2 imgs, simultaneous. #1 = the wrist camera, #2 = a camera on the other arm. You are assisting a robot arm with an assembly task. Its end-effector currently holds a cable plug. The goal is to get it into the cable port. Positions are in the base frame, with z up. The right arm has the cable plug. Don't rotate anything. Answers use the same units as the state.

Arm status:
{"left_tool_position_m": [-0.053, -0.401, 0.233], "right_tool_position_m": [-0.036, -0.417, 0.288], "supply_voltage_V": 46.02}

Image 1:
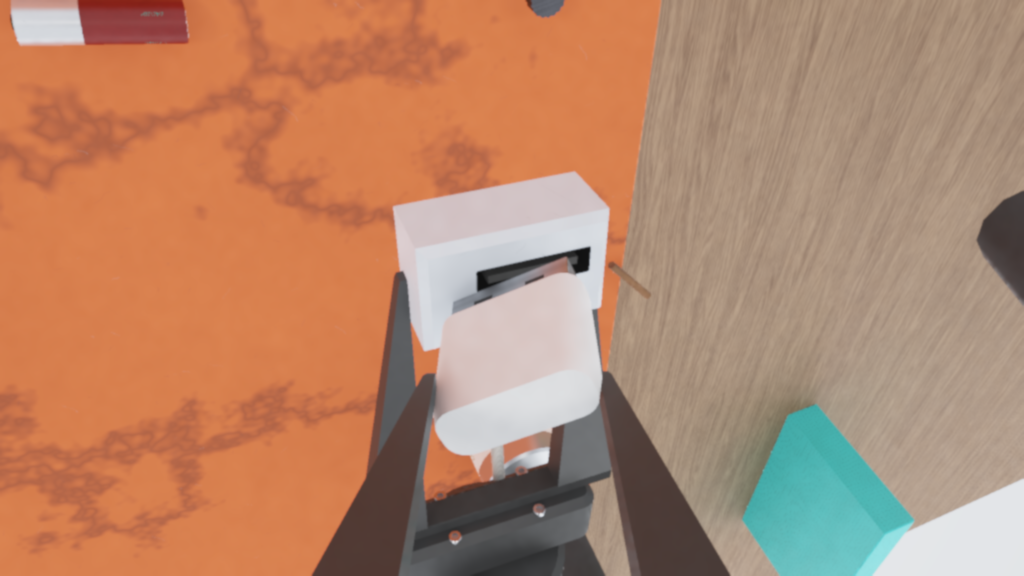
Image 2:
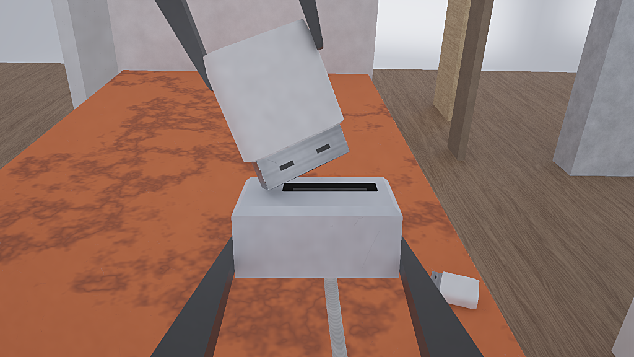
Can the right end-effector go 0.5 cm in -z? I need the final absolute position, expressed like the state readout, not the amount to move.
[-0.036, -0.417, 0.283]
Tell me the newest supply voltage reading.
46.02 V
